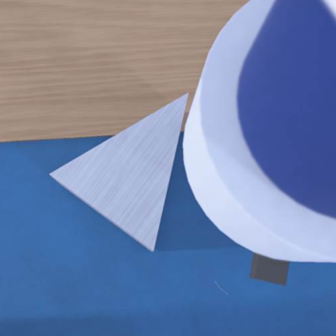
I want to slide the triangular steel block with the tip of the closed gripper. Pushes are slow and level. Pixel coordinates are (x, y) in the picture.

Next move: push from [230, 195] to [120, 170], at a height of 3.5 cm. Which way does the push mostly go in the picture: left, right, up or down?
left

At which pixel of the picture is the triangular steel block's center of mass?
[131, 176]

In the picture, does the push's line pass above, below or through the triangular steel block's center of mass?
Through it

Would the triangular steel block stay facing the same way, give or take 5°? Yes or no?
Yes
